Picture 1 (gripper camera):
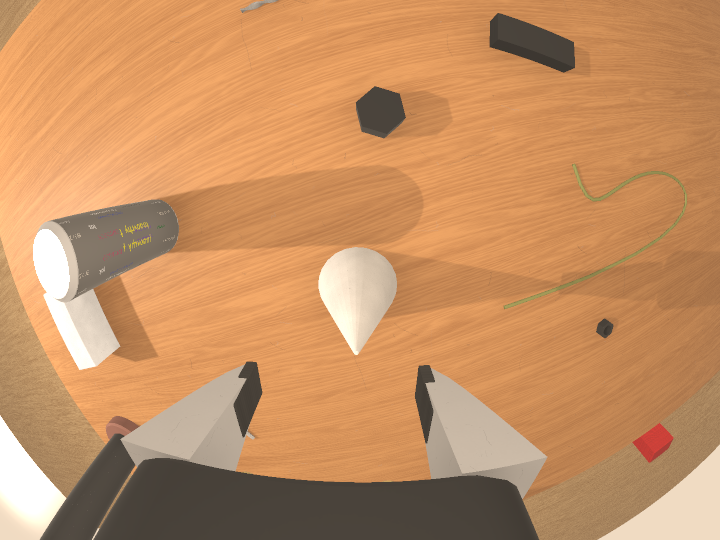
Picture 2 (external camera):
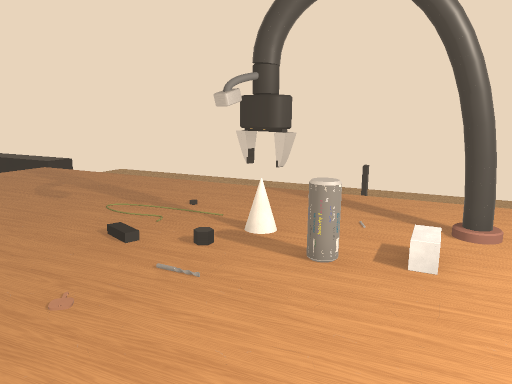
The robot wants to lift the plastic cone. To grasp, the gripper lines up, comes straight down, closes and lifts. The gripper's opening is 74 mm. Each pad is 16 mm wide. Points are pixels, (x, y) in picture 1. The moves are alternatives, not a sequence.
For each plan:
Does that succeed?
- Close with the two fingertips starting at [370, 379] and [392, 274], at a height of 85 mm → No.
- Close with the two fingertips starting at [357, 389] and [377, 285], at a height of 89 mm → Yes.
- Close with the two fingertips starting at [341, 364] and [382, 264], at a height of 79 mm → Yes.
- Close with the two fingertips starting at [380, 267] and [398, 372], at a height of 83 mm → No.
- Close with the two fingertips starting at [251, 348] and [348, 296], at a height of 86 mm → No.
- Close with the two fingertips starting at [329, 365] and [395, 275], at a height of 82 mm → Yes.
